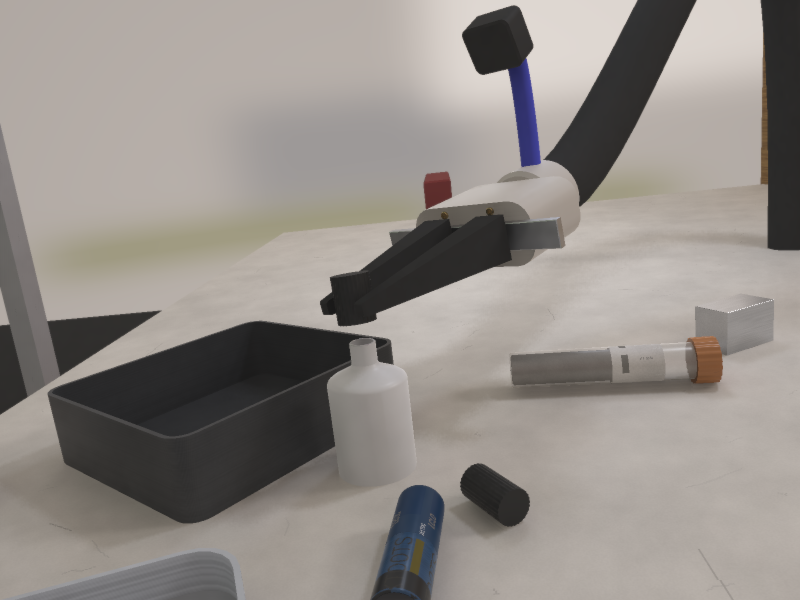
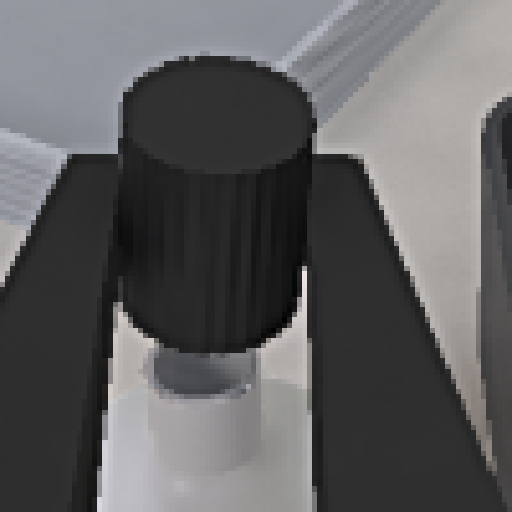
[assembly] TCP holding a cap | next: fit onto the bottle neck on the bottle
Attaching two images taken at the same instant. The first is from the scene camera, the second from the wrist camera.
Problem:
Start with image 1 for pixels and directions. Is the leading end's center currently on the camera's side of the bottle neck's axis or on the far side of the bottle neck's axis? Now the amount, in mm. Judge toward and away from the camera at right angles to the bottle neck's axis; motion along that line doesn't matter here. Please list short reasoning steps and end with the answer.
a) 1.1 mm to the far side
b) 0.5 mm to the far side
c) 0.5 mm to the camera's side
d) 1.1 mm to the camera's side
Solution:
Image 1: leading end at (357, 321), bottle neck at (362, 341)
Image 2: leading end at (208, 291), bottle neck at (201, 363)
Let g be the gap along the axis, d the offset away from image 1's camera, and s the offset to the right in image 1
s ≈ -1.1 mm
In image 1 it looks 10.4 mm out along the axis: 0.96 g + 0.29 d = 10.4
In image 2 it looks 7.8 mm out along the axis: 0.75 g - 0.51 d - 0.43 s = 7.8
Solving: g = 10.5 mm, d = 1.1 mm
=> a

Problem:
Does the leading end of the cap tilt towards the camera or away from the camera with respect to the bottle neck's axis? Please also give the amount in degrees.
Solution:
towards, 6°
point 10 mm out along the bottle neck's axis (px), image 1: (359, 323)
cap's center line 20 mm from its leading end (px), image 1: (350, 283)
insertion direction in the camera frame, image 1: [0.11, 0.97, 0.23]
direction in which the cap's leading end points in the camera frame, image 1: [0.16, 0.98, 0.12]
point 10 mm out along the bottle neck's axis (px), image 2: (195, 296)
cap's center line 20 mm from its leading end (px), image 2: (216, 149)
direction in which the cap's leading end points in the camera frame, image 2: [-0.06, 0.84, 0.53]
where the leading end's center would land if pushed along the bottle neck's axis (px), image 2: (215, 363)
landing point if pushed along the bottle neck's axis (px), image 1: (360, 341)

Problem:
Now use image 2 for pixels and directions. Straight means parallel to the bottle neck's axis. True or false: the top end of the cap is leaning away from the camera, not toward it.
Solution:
False
